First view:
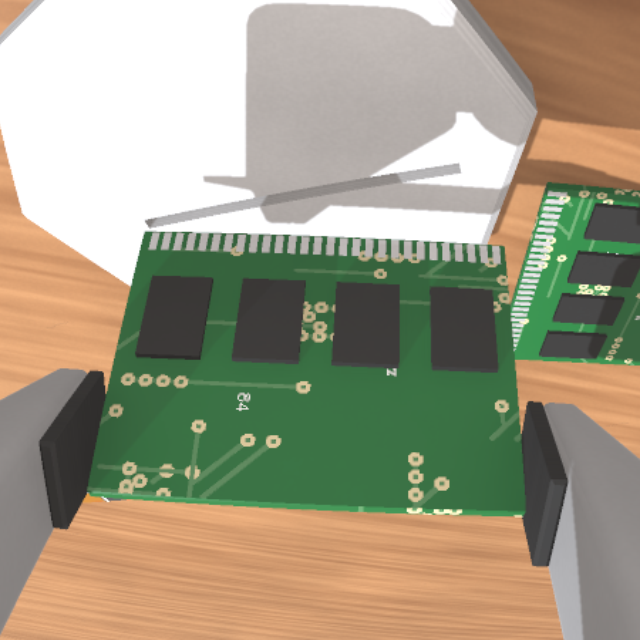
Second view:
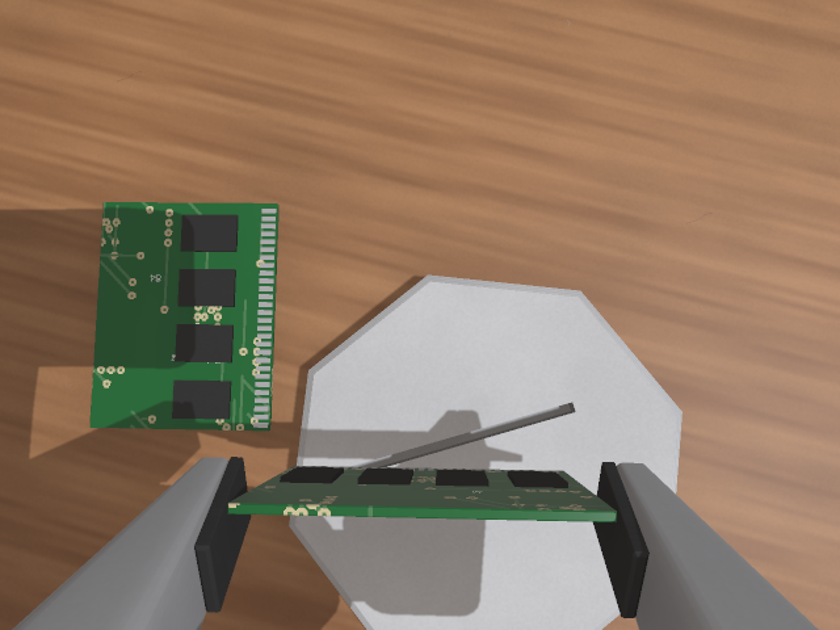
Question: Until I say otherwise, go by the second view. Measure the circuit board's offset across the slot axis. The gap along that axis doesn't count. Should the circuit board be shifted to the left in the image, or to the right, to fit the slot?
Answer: It should be shifted to the right.
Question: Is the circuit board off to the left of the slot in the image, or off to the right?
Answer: It's off to the left.
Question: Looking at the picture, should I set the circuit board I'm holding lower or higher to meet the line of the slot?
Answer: higher
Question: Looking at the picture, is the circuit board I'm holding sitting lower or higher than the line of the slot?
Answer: lower
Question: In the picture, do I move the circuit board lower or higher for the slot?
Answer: Move it higher in the picture.
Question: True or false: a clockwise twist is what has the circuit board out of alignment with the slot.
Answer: True
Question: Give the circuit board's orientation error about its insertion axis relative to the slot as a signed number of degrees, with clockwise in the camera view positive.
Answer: 17.0°
